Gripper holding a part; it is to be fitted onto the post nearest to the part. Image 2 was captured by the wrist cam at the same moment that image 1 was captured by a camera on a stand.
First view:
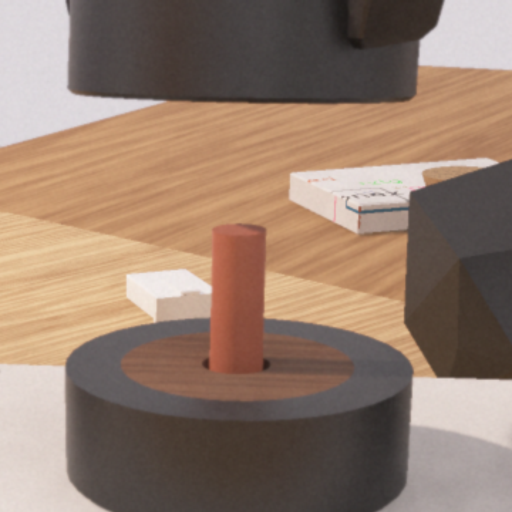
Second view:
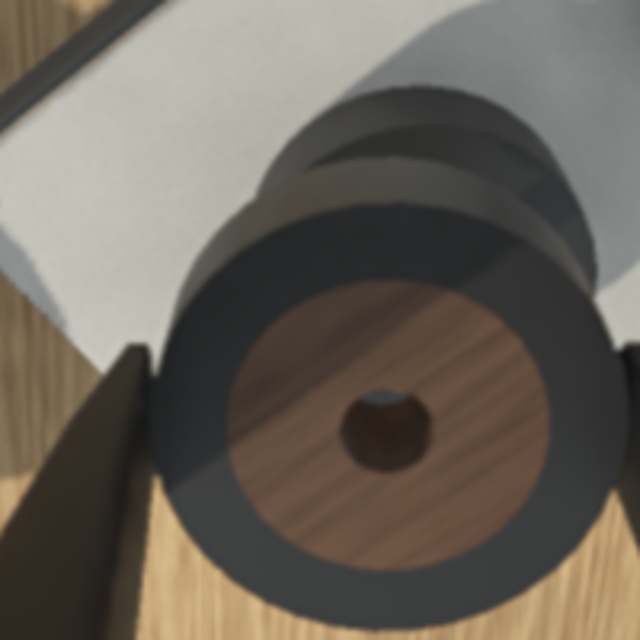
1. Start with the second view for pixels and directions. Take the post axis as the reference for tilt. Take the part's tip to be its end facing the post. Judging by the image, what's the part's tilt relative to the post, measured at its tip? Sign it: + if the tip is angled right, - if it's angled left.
2°
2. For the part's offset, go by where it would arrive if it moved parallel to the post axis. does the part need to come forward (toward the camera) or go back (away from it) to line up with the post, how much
back, 11.1 mm
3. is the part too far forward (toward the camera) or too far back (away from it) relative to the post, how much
too far forward, 11.1 mm
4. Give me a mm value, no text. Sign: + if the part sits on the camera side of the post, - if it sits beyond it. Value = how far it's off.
11.1
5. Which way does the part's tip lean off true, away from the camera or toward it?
Away
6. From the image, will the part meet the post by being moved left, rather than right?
No
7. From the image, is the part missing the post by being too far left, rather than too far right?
Yes
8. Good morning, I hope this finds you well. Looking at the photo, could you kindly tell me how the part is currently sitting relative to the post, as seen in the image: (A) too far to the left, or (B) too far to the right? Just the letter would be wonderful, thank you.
A
